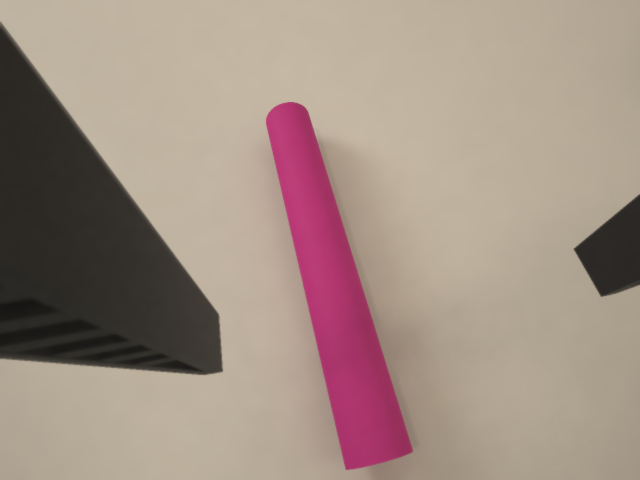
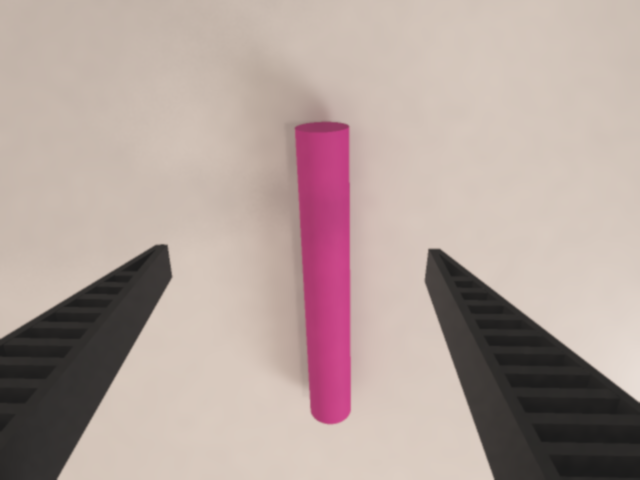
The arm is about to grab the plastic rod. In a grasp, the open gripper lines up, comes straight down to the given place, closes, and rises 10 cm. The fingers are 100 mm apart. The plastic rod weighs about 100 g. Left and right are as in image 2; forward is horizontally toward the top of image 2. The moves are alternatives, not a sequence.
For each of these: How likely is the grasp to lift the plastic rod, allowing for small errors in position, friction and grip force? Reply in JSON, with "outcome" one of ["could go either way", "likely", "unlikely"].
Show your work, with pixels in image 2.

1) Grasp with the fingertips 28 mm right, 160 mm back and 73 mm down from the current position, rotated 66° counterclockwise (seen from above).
Open fingertips: (319, 467) and (384, 368)
Their height above the table: 18 mm
Way in: clear.
The fingers overlap it by 6 mm from their tips.
They only catch its edge, so the first finger pushes it aside.
Answer: {"outcome": "unlikely"}

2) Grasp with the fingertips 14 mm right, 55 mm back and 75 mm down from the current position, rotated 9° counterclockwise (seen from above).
Open fingertips: (248, 295) and (416, 275)
Their height above the table: 15 mm
Way in: clear.
The fingers overlap it by 12 mm from their tips.
Width at the pads: 28 mm
Once gripped, the pads press on it about 5° from head-on.
Weight: about 100 g
Center of mass: (326, 288), 2 mm horizontally from the middle of where it's gripped
The pads can hold that.
Answer: {"outcome": "likely"}

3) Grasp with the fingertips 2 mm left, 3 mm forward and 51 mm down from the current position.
Open fingertips: (196, 207) and (401, 210)
Their height above the table: 40 mm
Way in: clear.
Between the pads: nothing. They close 12 mm short of it.
Answer: {"outcome": "unlikely"}
